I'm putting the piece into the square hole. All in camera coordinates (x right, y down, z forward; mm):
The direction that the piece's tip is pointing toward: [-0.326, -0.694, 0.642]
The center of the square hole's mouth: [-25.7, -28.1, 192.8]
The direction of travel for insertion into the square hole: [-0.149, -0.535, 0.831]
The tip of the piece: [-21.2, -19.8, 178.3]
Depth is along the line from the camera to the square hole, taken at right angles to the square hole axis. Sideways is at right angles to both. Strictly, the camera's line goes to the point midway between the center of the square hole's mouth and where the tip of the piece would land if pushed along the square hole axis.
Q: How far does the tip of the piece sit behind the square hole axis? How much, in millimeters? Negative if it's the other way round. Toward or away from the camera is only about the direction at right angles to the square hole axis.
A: -0.8

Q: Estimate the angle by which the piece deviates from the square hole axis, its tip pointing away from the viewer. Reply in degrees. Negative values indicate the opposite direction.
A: -14.2

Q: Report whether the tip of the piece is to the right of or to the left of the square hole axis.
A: Right

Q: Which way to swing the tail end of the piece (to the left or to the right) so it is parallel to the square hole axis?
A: Left
